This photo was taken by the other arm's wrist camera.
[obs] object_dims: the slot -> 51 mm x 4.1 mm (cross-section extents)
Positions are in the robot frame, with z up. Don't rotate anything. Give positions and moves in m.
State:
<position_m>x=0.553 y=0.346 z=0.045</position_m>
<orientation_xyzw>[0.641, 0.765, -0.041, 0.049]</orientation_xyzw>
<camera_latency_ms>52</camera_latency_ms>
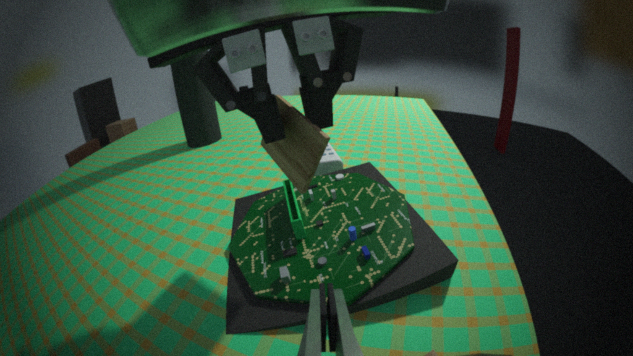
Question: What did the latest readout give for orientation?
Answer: [0.641, 0.765, -0.041, 0.049]
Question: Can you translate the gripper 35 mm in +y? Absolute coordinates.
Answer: x=0.553 y=0.381 z=0.045
